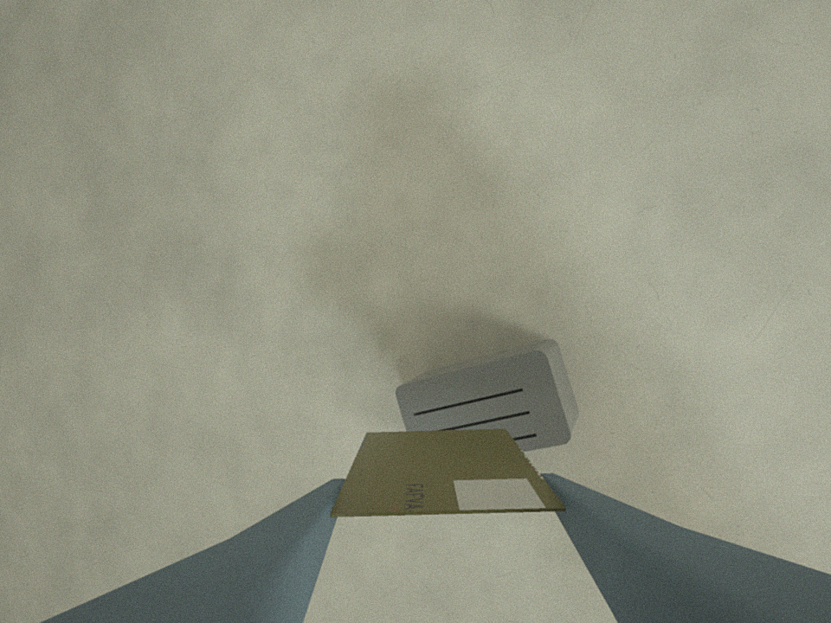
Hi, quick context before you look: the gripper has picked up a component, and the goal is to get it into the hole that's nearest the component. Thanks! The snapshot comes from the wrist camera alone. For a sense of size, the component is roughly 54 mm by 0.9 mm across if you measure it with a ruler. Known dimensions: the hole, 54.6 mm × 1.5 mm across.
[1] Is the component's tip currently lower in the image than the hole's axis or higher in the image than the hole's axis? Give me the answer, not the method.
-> Lower
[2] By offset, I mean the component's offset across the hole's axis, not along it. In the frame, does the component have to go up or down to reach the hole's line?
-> It has to go up in the frame.
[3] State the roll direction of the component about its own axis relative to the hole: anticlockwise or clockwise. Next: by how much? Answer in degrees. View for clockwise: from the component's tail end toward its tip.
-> 15 degrees clockwise
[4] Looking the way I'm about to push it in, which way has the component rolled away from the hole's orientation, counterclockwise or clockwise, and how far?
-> Clockwise, 15°.
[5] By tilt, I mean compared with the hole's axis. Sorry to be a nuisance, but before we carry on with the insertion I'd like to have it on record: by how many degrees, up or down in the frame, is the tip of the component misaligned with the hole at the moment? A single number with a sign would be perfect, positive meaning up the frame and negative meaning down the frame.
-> -6°
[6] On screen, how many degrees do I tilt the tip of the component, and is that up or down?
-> 6°, up
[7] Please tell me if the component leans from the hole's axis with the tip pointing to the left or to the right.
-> Left
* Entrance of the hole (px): (465, 402)
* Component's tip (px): (435, 431)
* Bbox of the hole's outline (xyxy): [414, 388, 521, 415]
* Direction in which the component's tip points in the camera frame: [0.01, 0.01, 1.00]
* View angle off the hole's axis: 22 degrees
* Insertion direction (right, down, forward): [0.38, -0.09, 0.92]
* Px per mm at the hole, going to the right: 2.1
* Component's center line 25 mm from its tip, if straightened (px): (411, 452)
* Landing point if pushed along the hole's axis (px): (466, 405)
